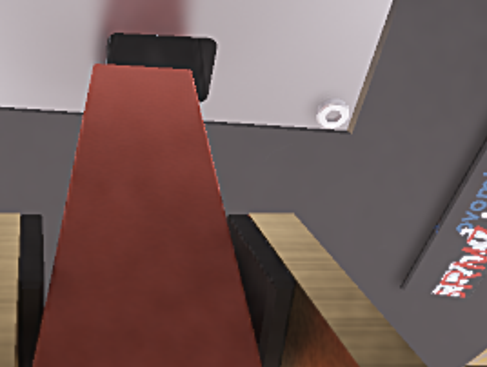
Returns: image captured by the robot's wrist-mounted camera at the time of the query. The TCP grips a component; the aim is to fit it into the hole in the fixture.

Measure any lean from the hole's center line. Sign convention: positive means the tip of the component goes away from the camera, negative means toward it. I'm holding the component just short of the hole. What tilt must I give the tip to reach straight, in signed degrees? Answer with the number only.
-11
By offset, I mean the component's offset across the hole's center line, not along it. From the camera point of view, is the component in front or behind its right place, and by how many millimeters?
Behind, 2 mm
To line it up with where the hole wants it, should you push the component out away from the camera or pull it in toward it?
Pull in
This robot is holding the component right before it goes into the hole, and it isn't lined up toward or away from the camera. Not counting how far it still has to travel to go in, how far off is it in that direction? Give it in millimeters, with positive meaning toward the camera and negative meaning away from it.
-2 mm
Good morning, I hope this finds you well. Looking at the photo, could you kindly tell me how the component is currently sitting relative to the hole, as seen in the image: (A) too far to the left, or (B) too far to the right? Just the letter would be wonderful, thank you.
A
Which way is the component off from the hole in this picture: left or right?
left
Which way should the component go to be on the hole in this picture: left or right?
right
